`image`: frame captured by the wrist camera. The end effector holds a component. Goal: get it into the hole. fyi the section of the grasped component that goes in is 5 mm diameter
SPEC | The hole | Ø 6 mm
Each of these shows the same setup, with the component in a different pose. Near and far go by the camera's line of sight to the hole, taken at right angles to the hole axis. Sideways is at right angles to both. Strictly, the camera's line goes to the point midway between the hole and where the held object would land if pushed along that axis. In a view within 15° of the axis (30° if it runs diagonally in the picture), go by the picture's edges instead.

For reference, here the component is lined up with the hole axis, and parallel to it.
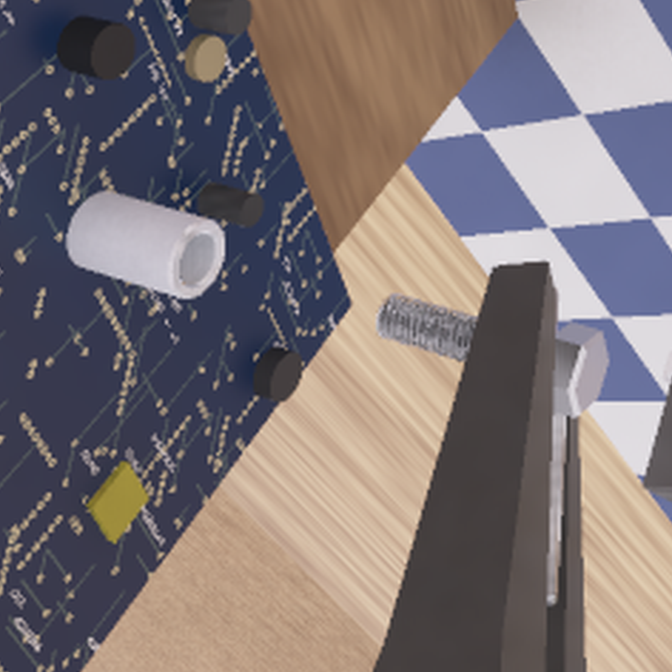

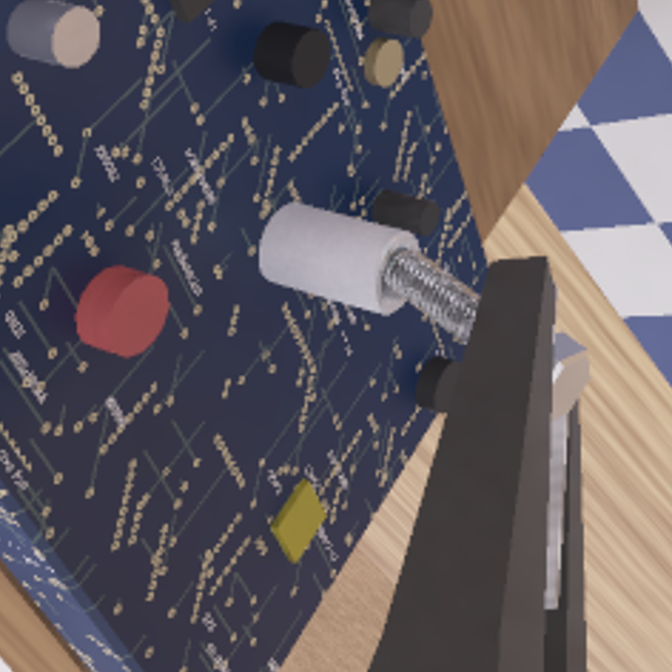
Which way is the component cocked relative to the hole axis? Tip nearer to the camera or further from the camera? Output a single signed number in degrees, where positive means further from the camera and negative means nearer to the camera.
5
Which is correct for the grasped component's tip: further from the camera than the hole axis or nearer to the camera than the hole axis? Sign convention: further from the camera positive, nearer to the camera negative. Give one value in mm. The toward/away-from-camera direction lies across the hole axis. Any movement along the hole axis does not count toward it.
-1.3
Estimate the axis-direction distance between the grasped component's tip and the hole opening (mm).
0.8 mm

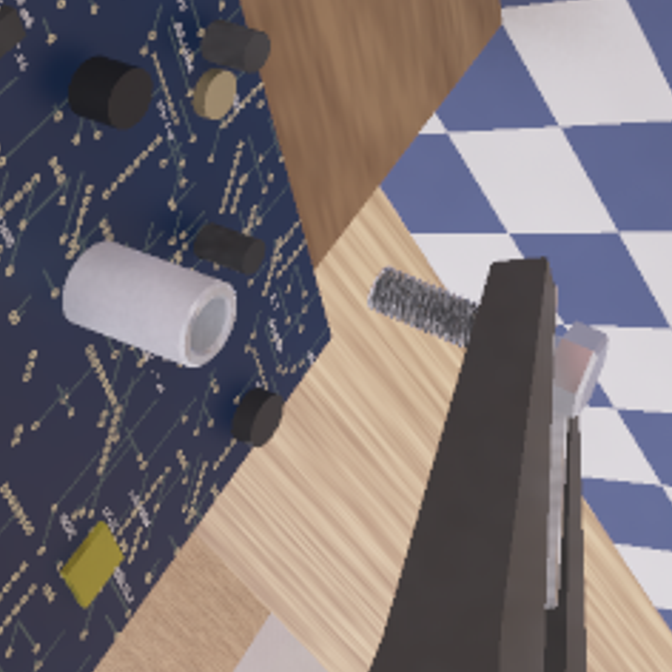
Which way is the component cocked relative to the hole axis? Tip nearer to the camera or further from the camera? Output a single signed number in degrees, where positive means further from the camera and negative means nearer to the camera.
-8
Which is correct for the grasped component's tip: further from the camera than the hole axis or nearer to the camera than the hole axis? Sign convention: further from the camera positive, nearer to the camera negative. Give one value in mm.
0.6
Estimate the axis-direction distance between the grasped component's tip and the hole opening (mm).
16.2 mm

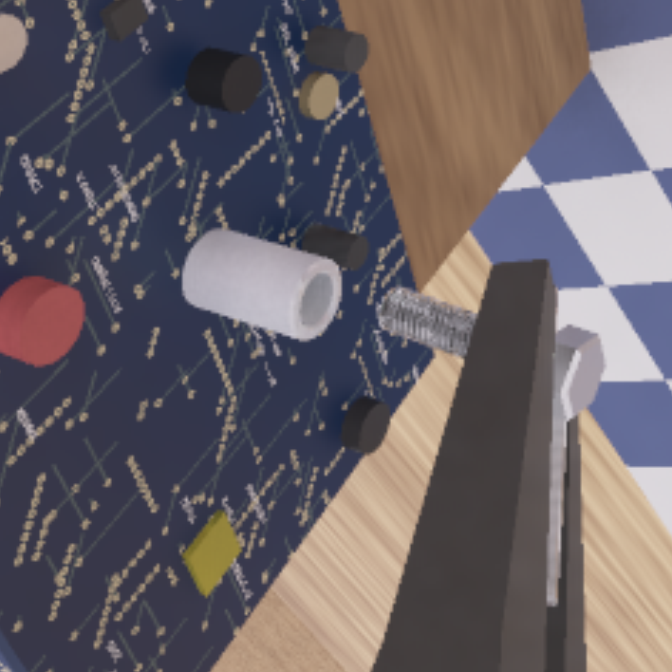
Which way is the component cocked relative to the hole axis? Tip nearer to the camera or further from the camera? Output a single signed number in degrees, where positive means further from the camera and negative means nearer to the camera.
2
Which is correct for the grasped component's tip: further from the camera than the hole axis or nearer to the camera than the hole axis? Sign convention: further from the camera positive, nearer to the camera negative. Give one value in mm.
-1.9
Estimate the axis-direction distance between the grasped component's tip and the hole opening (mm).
10.4 mm

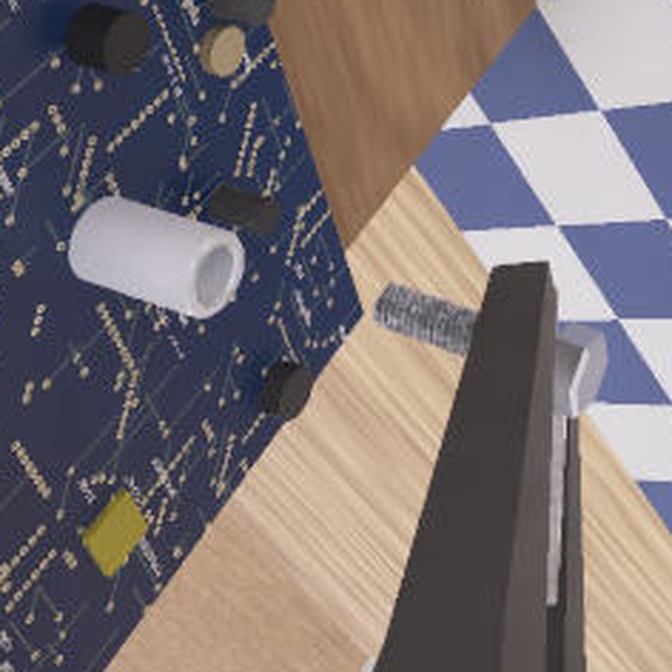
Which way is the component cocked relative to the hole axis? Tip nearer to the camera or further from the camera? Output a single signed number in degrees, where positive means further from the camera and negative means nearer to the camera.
-2
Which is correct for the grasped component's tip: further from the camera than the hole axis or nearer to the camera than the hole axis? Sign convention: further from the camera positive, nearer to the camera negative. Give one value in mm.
9.5
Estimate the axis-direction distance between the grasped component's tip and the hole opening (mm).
14.6 mm

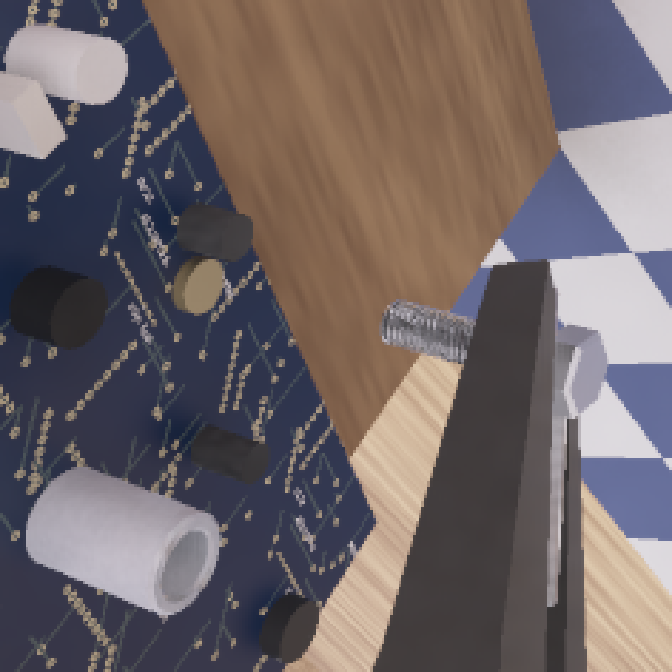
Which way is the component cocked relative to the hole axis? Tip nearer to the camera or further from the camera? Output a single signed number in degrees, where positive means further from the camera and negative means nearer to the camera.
3
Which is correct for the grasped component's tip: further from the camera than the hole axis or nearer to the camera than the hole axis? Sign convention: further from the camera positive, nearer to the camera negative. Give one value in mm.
14.6
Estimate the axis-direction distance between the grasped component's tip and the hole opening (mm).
2.4 mm

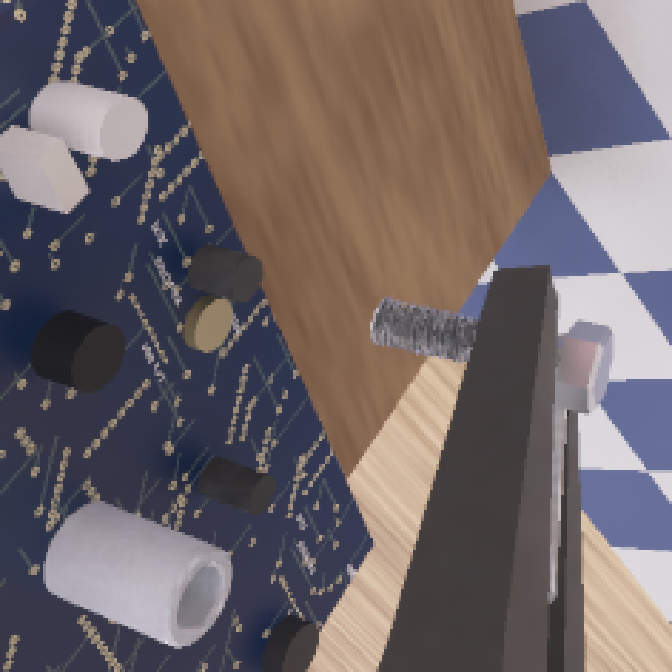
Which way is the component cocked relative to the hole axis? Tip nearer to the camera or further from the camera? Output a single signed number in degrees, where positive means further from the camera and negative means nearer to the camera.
-10
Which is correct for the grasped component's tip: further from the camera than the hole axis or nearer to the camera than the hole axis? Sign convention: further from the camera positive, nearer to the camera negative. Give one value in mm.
2.9
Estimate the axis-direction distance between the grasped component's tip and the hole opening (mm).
5.2 mm

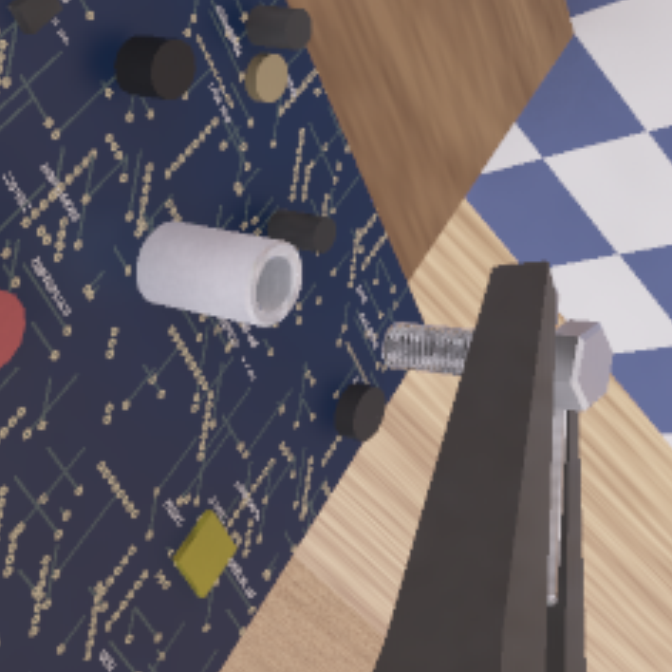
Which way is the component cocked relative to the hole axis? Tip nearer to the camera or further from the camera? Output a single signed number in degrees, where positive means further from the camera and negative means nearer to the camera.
3
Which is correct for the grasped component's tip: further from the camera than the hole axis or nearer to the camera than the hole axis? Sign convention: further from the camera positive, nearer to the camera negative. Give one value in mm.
6.8
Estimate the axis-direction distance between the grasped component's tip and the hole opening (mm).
12.2 mm
